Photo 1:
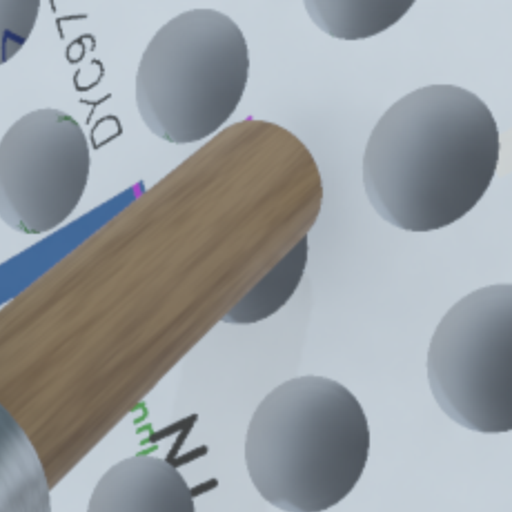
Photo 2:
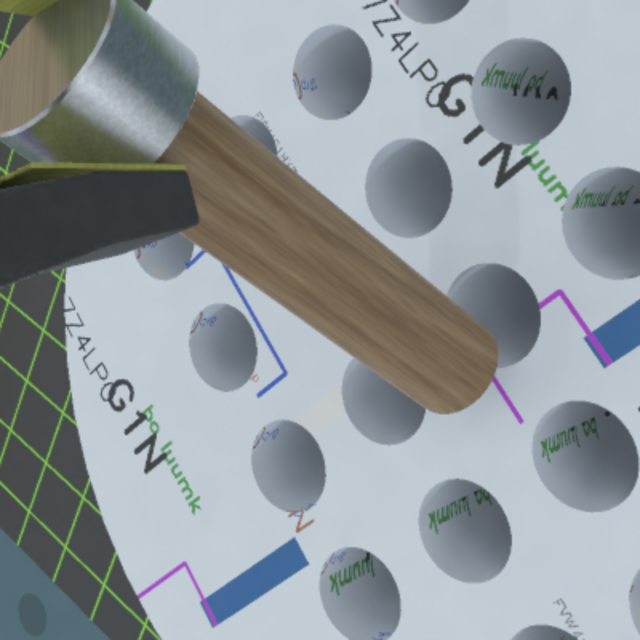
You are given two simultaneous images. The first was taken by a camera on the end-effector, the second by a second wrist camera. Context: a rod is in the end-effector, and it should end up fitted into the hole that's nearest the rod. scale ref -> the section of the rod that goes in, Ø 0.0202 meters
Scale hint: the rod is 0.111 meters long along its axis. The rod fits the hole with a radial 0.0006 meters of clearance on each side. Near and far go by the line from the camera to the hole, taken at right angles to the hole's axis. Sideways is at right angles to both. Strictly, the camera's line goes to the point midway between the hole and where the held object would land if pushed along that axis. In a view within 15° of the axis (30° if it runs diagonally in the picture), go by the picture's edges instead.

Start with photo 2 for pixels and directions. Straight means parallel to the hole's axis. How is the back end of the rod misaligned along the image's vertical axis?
Tilted up
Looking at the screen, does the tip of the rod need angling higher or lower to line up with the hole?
Higher
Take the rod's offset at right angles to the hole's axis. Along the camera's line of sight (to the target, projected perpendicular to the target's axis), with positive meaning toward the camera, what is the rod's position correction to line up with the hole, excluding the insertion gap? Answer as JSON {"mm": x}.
{"mm": 6.9}
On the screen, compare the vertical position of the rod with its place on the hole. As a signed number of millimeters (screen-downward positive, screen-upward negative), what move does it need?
-9.0 mm
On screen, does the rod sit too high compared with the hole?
No
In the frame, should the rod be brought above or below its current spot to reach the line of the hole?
Above
